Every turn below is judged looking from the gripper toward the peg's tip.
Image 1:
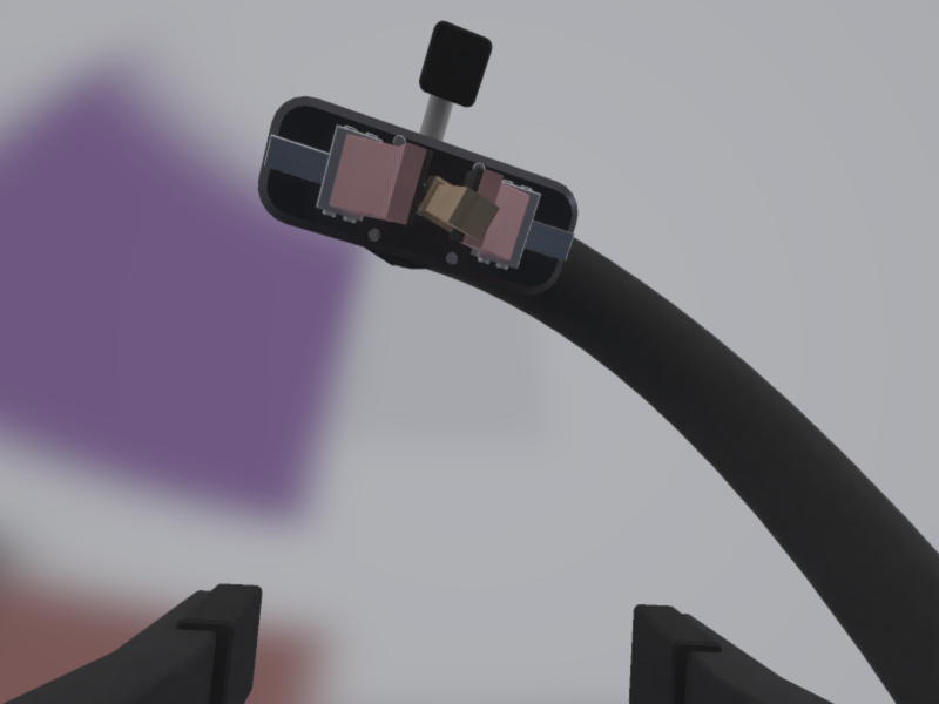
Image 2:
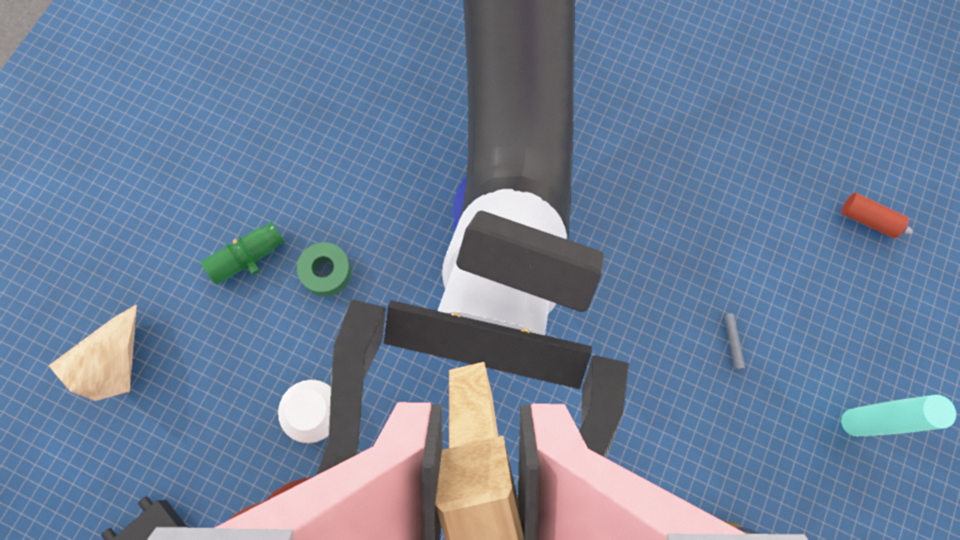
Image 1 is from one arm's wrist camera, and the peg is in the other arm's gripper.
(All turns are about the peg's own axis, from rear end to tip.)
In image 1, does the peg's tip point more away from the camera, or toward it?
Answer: Toward
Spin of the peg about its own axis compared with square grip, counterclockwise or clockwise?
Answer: Counterclockwise
